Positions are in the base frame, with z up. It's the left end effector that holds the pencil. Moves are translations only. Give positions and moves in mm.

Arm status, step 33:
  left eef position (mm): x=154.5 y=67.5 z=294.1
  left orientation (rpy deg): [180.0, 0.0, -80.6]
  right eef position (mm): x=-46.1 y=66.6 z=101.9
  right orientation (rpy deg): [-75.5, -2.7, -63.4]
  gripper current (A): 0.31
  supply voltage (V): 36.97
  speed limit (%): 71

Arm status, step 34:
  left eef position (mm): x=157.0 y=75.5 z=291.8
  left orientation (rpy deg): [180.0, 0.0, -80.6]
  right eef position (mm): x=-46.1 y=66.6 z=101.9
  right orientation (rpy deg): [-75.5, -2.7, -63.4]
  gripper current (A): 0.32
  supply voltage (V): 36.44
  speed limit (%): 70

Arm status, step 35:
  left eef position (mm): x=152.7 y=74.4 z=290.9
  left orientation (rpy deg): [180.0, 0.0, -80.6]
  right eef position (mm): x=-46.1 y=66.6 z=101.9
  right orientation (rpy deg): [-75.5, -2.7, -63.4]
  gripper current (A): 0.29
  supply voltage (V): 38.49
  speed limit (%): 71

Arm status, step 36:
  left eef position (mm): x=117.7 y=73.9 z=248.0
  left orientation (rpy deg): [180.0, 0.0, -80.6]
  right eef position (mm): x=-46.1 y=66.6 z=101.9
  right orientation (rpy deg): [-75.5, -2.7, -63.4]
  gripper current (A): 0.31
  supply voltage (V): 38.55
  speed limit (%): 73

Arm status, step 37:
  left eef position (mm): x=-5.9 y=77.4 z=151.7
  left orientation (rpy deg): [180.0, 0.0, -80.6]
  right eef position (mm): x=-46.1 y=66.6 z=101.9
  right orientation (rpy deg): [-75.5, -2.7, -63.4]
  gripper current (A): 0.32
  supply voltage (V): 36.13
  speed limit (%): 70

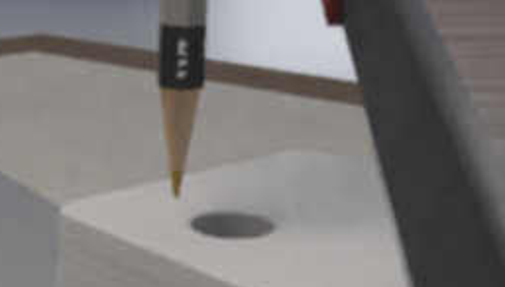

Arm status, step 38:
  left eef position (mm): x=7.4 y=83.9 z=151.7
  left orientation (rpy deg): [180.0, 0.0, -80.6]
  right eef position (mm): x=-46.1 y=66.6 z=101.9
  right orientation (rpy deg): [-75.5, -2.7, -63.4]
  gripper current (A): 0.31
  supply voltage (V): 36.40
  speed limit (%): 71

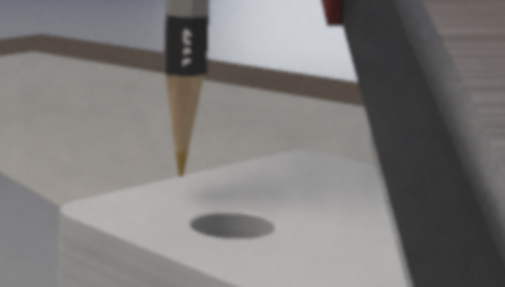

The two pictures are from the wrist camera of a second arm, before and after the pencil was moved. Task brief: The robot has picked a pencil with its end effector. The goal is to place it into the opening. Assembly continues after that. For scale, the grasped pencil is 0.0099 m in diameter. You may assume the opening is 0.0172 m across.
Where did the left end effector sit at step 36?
x=117.7 y=73.9 z=248.0
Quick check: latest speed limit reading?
71%
